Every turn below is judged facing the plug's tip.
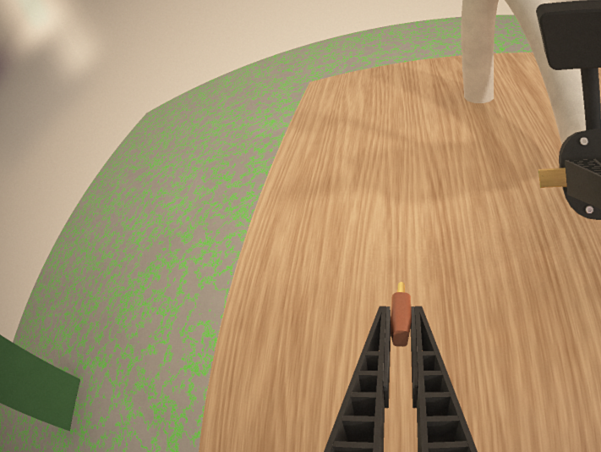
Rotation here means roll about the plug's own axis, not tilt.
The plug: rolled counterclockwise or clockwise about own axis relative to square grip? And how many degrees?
counterclockwise, 5°
